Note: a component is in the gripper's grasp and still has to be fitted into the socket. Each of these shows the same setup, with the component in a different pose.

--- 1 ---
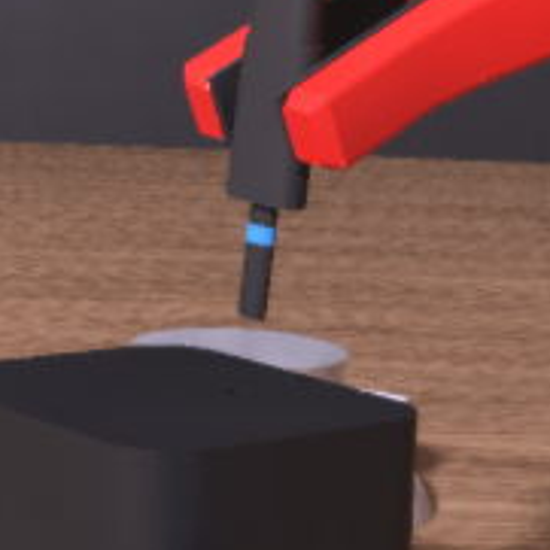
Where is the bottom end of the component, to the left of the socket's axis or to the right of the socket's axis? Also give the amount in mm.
0.6 mm right

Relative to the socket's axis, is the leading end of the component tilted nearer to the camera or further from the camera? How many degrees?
2° further

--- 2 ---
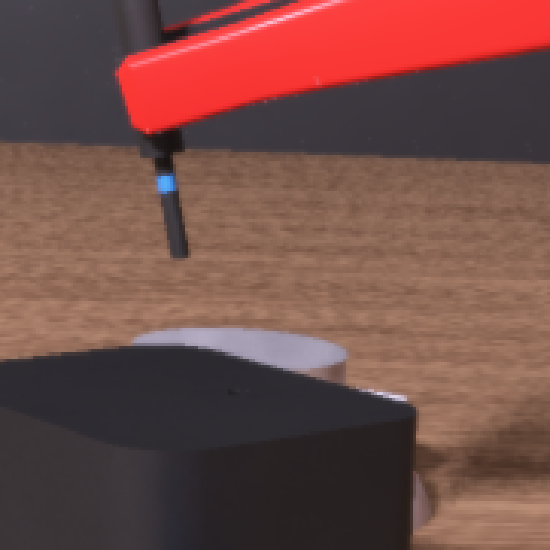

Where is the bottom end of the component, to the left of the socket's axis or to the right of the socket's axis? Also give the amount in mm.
9.4 mm left

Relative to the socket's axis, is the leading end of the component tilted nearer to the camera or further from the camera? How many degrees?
3° nearer

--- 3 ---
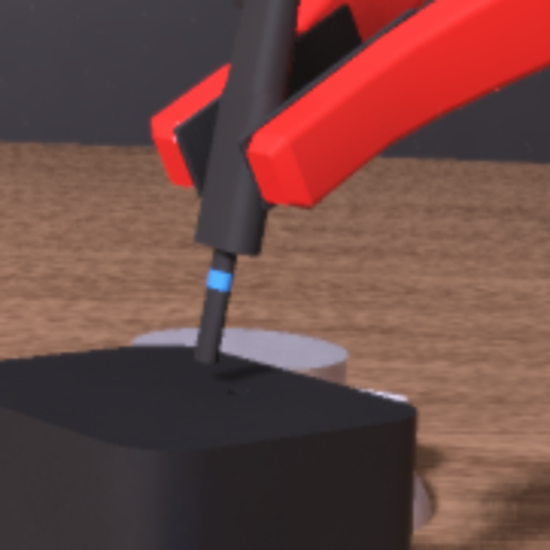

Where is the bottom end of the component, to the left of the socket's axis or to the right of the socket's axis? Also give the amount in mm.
5.2 mm left

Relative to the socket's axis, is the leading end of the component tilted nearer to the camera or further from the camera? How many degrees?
4° nearer

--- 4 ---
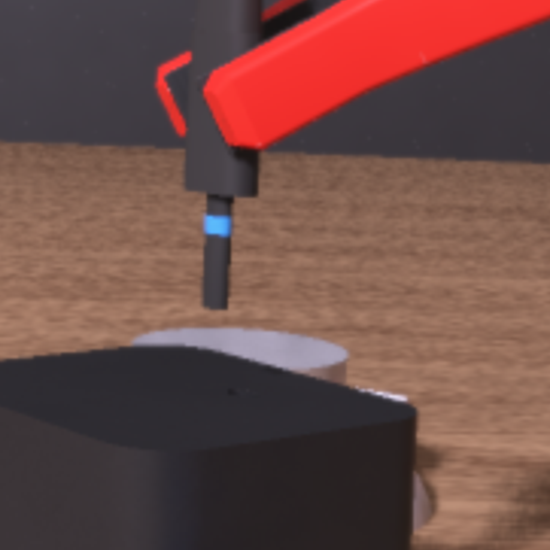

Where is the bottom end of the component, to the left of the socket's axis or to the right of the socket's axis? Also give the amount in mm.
4.3 mm left

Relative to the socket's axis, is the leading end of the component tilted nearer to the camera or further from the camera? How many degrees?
2° nearer

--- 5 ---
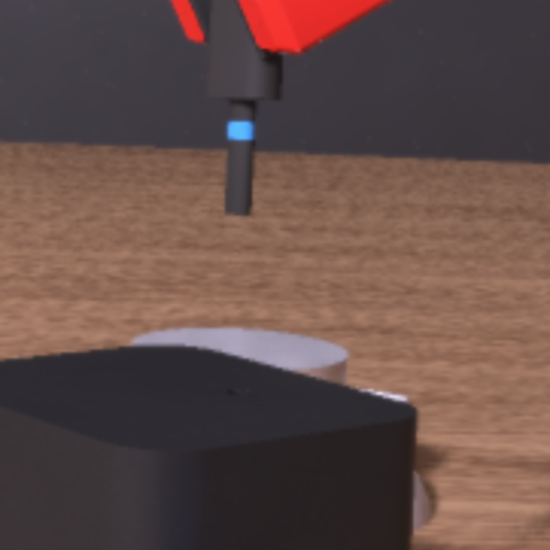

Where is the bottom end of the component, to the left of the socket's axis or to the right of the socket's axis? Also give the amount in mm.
1.8 mm left

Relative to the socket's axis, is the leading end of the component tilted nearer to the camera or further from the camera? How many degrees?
4° nearer

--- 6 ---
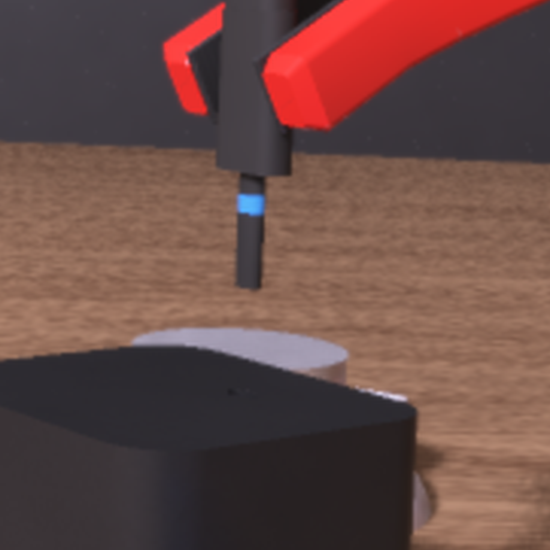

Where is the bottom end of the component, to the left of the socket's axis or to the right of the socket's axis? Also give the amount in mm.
0.0 mm

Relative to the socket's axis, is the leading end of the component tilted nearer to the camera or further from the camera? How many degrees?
0°

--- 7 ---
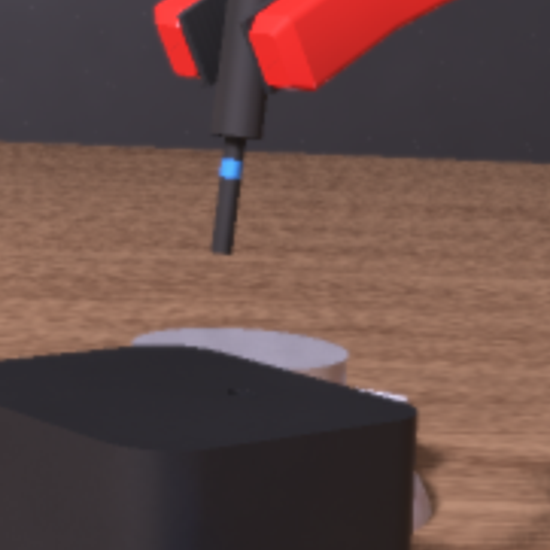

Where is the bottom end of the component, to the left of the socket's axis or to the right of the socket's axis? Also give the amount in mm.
3.7 mm left

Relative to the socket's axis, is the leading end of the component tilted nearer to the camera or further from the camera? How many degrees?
7° nearer

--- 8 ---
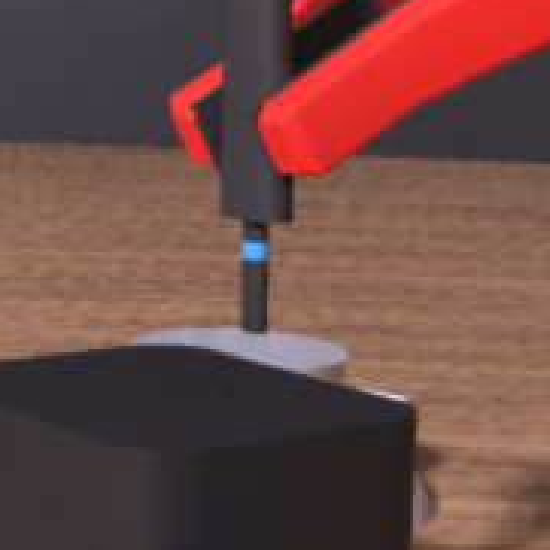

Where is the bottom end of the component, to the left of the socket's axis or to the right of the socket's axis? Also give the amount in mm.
1.1 mm right

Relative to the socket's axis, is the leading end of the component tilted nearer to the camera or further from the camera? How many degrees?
2° nearer
